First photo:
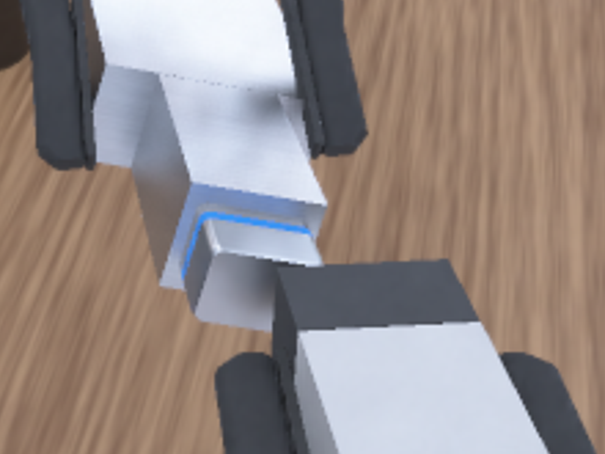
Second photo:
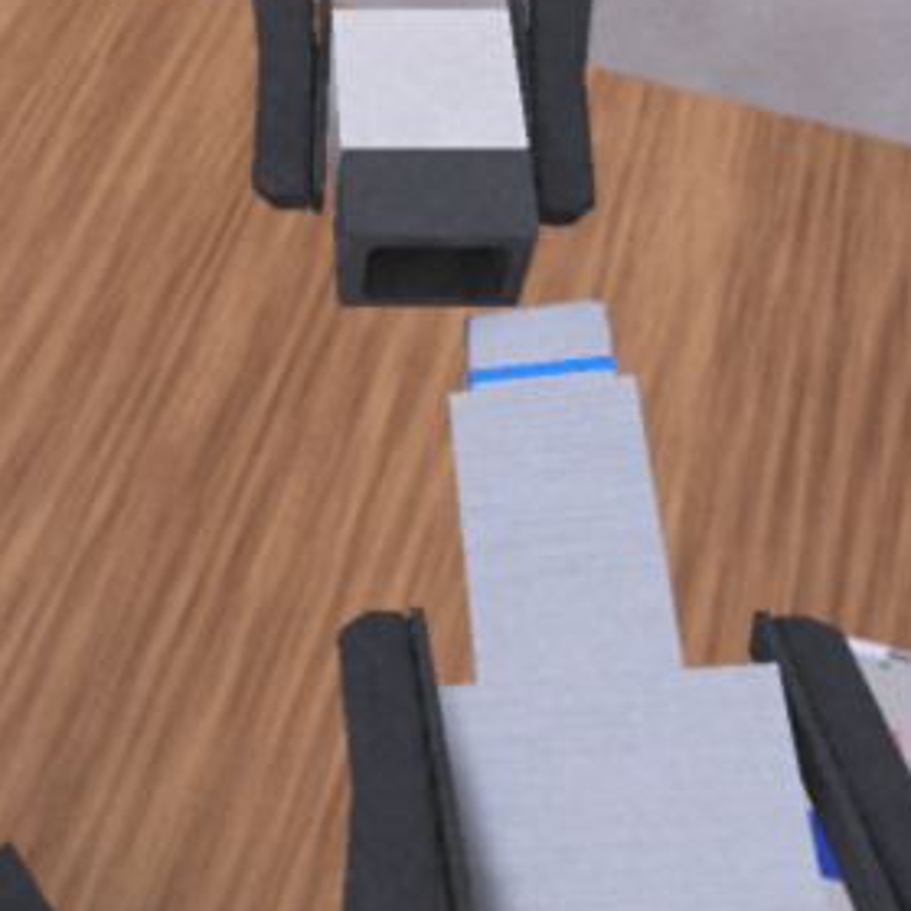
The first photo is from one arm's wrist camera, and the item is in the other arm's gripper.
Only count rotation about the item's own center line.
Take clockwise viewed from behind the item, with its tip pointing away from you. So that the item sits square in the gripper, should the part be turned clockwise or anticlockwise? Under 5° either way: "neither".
clockwise
